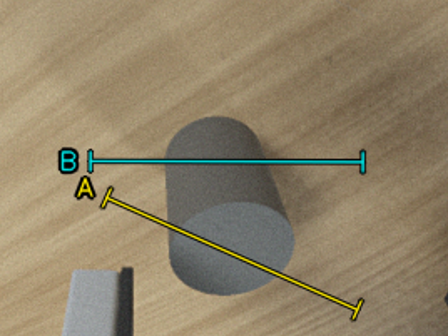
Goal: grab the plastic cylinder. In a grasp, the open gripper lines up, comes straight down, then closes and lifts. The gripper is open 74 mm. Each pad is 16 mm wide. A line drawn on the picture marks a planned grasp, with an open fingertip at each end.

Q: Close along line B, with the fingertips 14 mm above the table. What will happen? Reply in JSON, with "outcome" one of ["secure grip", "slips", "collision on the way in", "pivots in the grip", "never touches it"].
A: {"outcome": "secure grip"}
